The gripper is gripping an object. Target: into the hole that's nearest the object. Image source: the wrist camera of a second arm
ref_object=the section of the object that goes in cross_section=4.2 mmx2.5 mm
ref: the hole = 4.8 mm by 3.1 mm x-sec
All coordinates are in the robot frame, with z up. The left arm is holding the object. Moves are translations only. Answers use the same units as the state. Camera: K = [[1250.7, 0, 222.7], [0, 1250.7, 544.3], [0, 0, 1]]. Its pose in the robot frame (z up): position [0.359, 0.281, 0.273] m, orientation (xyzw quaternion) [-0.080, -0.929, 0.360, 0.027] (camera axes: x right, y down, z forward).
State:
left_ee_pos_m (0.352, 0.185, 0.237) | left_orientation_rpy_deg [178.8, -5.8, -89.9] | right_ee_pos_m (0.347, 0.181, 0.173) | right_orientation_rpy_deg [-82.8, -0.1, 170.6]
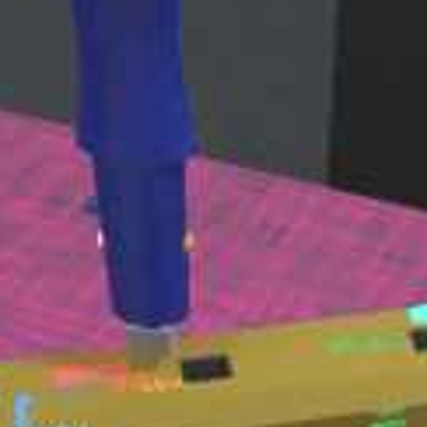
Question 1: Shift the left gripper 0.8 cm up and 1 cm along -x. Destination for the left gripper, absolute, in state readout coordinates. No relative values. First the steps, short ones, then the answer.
Now at (0.352, 0.185, 0.237)
Move by (-0.010, 0.000, 0.008)
x: 0.352 - 0.010 = 0.342
y: 0.185 + 0.000 = 0.185
z: 0.237 + 0.008 = 0.245
Final answer: (0.342, 0.185, 0.245)
